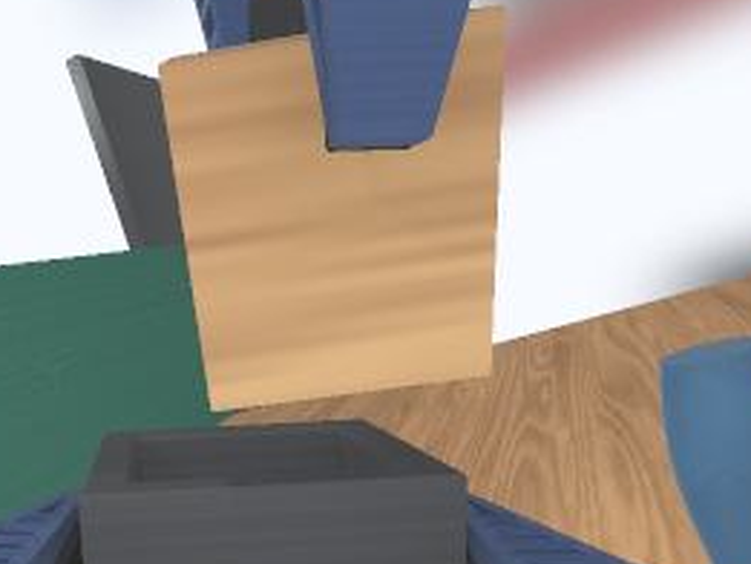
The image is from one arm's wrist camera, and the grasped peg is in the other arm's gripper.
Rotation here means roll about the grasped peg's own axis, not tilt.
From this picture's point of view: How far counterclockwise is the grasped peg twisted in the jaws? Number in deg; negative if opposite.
-9
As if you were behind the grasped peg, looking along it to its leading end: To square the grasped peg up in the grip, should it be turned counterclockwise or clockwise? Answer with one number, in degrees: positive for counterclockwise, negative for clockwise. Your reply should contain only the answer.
+9
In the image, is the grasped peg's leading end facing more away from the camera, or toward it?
away
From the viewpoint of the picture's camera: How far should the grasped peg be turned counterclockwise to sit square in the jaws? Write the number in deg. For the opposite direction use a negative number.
+9
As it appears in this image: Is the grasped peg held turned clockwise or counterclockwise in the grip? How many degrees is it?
clockwise, 9°
